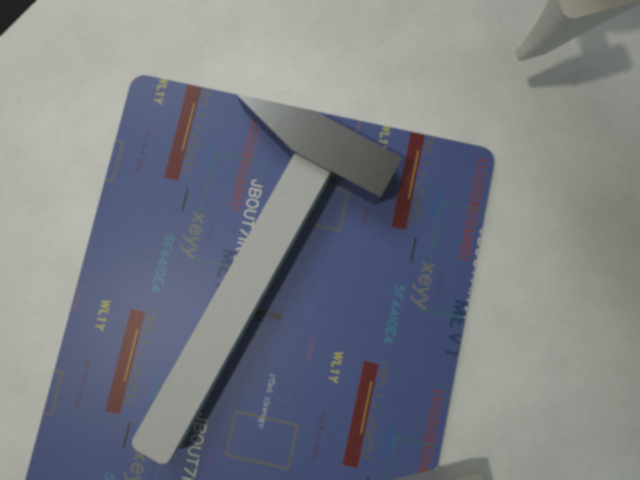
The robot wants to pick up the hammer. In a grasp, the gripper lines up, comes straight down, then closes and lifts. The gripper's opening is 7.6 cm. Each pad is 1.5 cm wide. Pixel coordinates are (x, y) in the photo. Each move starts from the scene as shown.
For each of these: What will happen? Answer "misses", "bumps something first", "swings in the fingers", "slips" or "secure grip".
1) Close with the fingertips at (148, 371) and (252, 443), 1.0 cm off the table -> swings in the fingers
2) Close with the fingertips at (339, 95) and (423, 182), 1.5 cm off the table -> slips
